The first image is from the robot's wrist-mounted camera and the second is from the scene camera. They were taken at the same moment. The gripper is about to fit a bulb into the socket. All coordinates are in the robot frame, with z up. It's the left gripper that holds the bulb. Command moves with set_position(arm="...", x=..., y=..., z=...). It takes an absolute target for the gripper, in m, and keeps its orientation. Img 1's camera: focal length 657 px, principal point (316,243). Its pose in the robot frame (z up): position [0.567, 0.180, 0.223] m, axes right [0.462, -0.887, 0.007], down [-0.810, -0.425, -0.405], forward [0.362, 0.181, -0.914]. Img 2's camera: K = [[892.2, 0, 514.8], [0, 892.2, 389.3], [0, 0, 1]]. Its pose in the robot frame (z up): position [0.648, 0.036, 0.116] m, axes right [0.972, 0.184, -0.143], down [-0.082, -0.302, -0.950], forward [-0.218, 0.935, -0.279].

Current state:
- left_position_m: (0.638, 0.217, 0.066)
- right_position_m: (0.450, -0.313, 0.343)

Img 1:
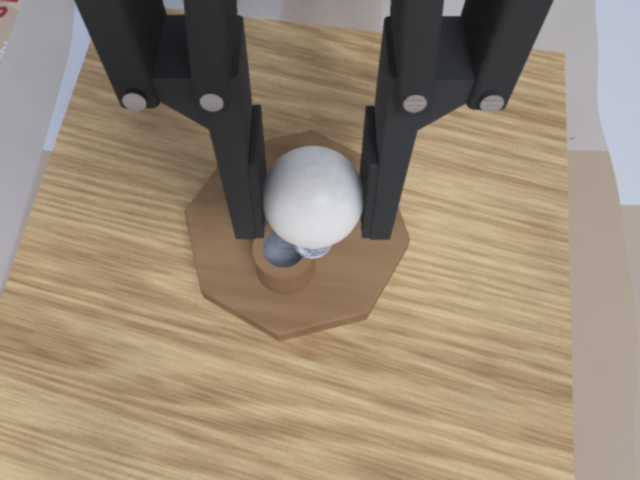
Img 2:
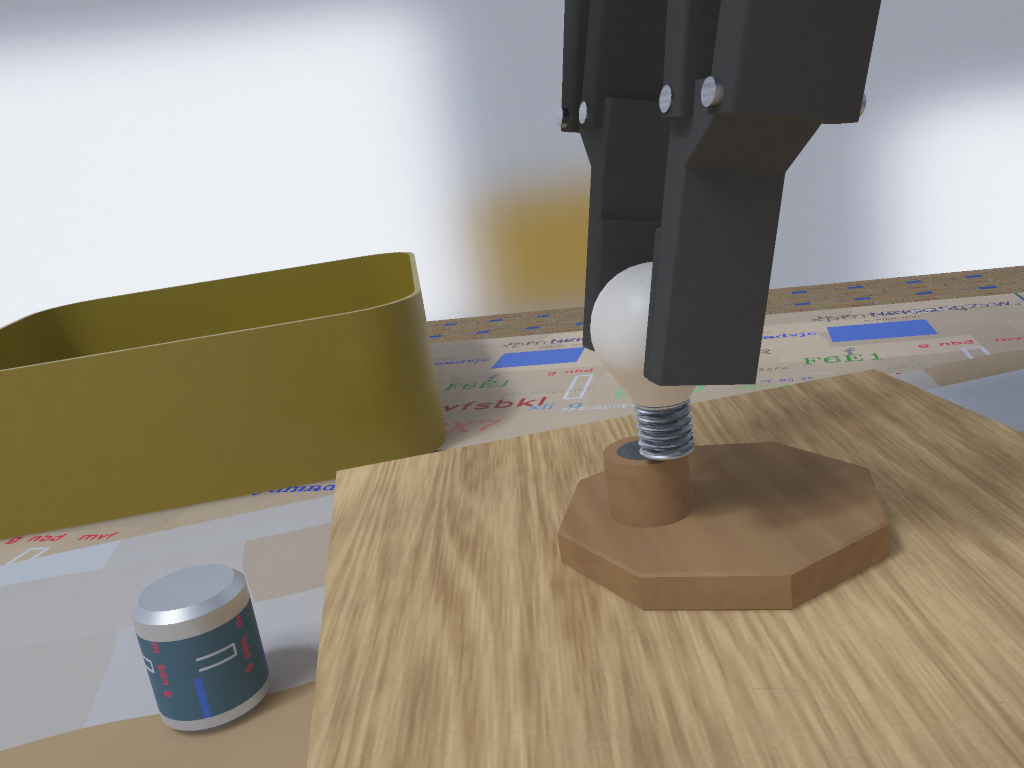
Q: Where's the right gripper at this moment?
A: (0.450, -0.313, 0.343)
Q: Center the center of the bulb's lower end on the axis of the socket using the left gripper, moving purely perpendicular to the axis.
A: set_position(arm="left", x=0.633, y=0.224, z=0.066)
